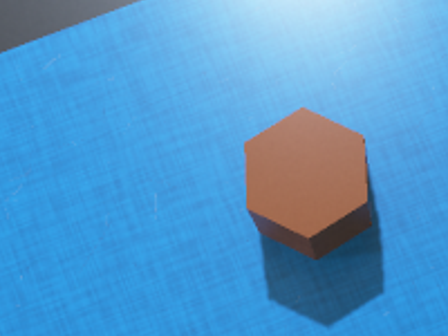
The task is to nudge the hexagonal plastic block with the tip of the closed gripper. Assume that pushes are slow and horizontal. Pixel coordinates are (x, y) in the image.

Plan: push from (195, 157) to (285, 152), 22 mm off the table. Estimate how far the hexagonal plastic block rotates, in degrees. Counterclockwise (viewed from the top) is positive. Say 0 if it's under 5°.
-27
